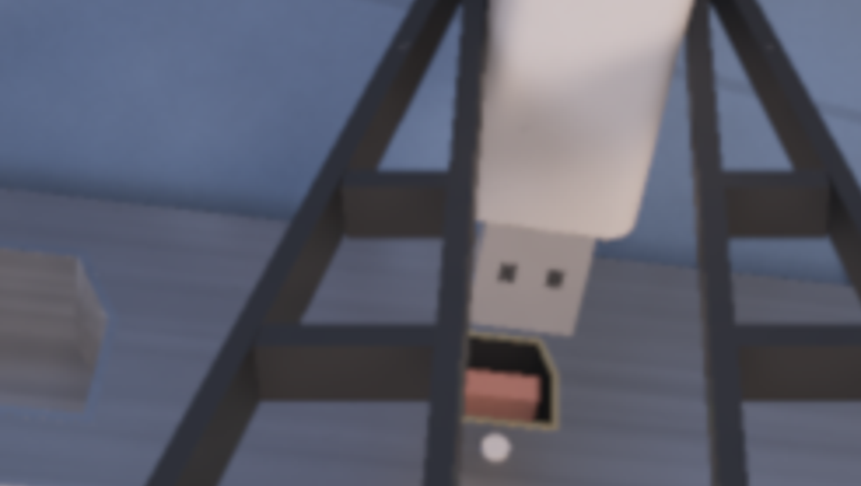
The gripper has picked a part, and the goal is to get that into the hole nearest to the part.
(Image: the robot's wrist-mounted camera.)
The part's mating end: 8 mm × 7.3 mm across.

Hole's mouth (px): (498, 378)
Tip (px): (519, 296)
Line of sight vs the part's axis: 46°
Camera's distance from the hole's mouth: 16.7 cm
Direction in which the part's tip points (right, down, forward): [-0.18, 0.85, 0.49]
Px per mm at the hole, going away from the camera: 10.0
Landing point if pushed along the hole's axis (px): (501, 381)
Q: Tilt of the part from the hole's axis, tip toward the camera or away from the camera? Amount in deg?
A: Toward, 3°
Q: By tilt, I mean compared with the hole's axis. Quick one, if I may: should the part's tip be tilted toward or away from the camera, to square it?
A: Away
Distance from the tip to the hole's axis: 0.4 mm
